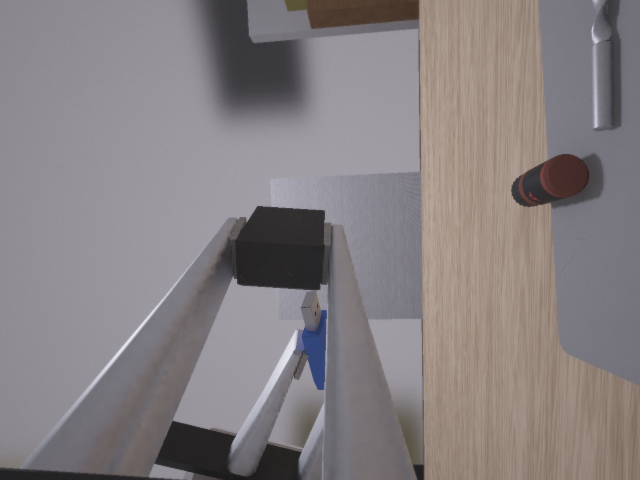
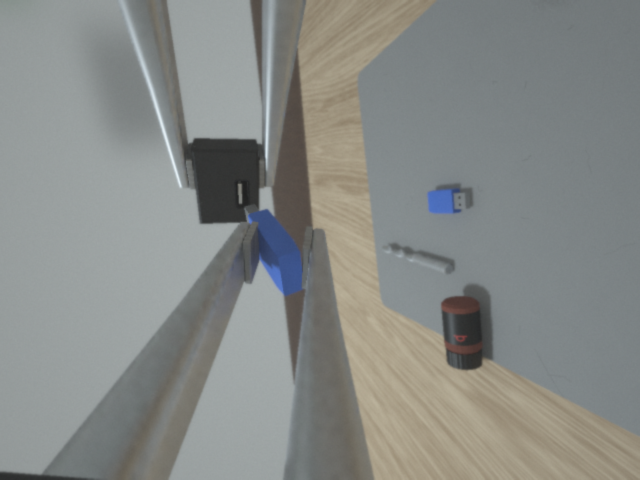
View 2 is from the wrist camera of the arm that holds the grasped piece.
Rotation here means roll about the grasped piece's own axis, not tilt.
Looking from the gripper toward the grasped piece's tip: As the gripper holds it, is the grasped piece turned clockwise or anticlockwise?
anticlockwise
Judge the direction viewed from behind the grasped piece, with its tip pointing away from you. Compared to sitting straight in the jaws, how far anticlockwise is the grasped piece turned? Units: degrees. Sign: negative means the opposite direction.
8
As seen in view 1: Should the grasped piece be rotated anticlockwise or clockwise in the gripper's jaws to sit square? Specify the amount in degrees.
8° anticlockwise
